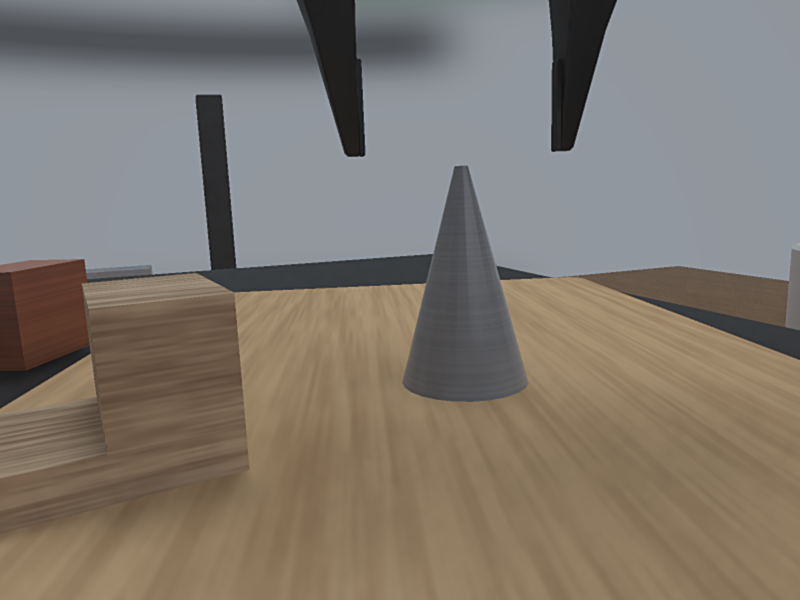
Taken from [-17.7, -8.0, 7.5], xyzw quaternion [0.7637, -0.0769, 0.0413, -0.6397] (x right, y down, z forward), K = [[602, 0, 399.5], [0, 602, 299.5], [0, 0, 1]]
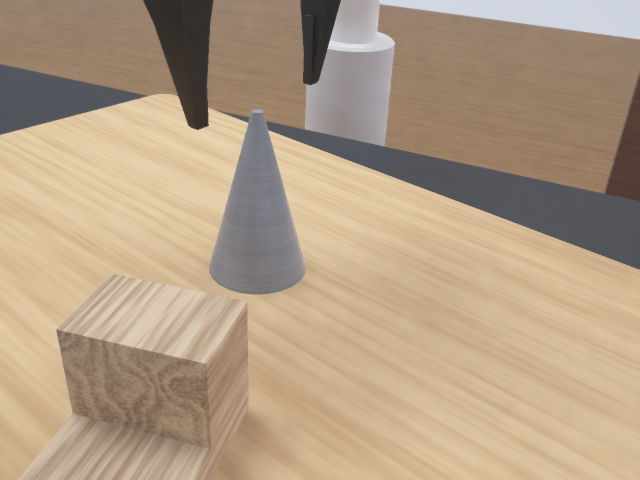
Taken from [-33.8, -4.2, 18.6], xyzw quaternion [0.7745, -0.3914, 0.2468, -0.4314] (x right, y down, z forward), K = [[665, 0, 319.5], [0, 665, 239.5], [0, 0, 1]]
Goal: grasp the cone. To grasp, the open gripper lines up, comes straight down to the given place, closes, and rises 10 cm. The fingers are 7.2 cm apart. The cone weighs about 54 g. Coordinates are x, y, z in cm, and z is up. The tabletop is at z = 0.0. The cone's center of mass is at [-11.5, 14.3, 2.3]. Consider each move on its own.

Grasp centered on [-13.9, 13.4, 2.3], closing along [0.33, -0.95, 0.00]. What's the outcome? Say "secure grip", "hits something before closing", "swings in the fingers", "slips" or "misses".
misses

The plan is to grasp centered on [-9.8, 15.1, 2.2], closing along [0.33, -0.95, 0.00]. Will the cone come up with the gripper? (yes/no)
no

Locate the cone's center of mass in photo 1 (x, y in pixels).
[463, 323]

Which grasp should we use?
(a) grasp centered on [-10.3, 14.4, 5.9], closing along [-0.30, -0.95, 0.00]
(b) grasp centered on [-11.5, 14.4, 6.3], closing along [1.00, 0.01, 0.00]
(b)

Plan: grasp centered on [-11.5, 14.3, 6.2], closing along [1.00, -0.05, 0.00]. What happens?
It's held firmly, and lifts cleanly.

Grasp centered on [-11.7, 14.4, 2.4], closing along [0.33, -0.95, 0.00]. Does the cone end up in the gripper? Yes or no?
Yes

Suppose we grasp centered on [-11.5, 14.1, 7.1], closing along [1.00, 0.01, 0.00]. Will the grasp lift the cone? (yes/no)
yes

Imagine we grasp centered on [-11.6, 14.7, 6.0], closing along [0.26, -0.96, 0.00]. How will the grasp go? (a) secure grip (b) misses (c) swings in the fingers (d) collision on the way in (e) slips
a

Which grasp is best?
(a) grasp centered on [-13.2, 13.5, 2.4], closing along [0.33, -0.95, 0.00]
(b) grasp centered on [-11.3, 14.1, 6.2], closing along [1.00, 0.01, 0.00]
(b)
